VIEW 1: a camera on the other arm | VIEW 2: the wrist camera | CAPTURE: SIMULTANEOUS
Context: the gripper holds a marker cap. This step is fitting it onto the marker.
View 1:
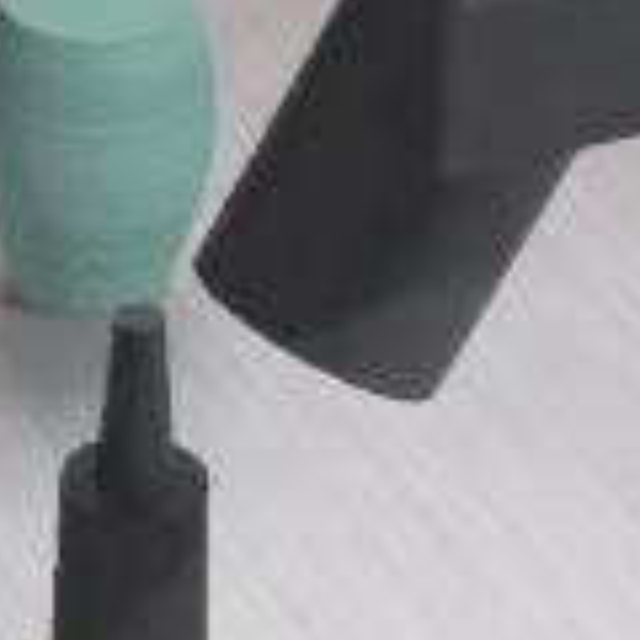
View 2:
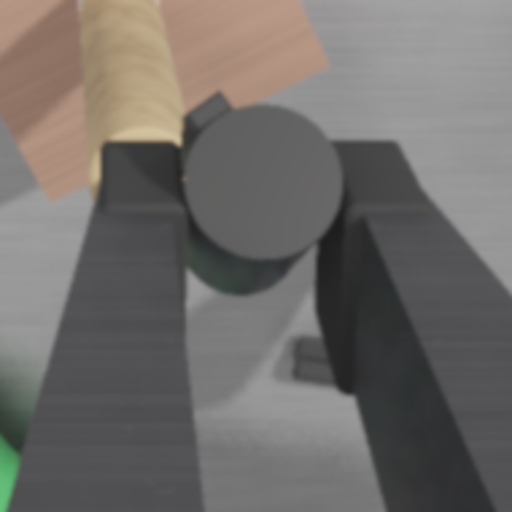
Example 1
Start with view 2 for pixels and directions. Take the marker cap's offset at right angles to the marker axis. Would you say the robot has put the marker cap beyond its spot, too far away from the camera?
No

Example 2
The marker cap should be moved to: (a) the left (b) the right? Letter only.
a

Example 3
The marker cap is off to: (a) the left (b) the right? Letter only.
b

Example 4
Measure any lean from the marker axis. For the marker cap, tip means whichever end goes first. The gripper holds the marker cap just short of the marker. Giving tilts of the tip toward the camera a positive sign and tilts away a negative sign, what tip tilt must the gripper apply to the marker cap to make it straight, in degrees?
+31°

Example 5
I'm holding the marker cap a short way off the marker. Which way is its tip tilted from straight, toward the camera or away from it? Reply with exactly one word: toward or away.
away

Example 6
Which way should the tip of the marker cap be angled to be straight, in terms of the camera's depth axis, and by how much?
Toward the camera, 31°
